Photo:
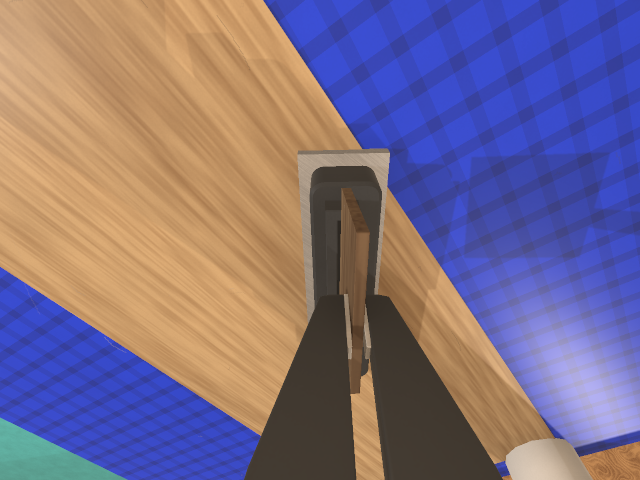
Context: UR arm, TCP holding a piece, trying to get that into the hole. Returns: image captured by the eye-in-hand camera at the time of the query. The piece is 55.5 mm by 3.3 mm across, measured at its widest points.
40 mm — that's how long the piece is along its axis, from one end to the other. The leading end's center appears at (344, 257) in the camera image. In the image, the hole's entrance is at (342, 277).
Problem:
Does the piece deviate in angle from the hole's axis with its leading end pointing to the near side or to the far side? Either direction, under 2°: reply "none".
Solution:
Far side

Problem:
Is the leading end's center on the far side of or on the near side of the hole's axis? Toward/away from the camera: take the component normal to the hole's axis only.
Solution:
Near side

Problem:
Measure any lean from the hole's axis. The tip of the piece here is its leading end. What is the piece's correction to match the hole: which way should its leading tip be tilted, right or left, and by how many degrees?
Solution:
Right, 3 degrees

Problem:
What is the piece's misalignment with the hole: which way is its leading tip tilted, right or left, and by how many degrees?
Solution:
Left, 3 degrees

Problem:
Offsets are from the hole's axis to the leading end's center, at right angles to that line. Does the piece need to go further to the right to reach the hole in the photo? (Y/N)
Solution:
N

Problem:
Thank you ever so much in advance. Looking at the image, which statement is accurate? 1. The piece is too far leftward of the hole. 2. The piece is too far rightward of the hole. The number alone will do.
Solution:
2

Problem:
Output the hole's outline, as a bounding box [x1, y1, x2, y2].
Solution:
[337, 221, 348, 323]

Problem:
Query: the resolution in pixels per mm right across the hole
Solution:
2.3

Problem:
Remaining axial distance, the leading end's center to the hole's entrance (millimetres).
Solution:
10.2 mm

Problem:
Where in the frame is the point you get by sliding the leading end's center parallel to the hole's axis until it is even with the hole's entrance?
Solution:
(343, 243)
